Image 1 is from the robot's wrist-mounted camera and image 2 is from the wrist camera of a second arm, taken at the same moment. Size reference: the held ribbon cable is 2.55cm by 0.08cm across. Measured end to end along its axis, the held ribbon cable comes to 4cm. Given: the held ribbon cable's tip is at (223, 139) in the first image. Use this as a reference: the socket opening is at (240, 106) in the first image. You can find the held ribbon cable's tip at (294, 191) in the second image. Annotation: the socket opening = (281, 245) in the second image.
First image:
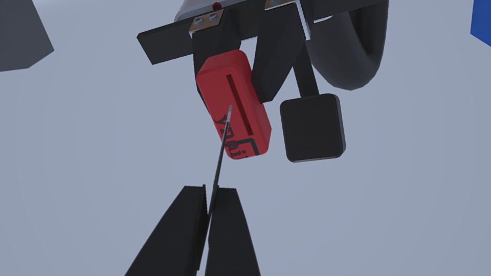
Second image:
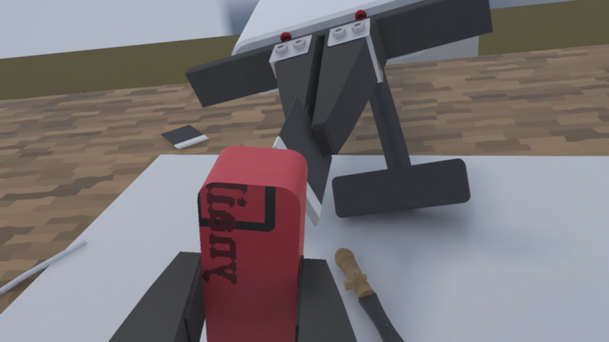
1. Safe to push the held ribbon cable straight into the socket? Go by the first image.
No. Tilt the held ribbon cable's back end 5° left, pivoting on its tip. Twist it 31° counterclockwise, as seen from its back end. Shift the held ribbon cable 1.6 mm right and 2.1 mm to the far side. Then push it straight in.
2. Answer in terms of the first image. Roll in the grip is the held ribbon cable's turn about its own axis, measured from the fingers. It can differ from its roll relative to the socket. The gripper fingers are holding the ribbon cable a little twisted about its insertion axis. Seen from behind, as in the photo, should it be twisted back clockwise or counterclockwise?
Counterclockwise
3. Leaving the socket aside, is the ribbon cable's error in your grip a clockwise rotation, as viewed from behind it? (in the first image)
Yes
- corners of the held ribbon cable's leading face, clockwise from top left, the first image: (229, 105), (232, 106), (218, 169), (216, 168)
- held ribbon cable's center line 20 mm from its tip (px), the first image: (216, 178)
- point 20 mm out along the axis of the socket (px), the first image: (231, 132)
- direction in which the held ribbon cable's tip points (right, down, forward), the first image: [0.06, -0.54, 0.84]
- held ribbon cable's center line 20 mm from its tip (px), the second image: (305, 156)
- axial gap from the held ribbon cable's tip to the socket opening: 28.5 mm
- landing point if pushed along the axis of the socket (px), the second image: (280, 254)
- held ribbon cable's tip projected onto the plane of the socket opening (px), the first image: (237, 100)
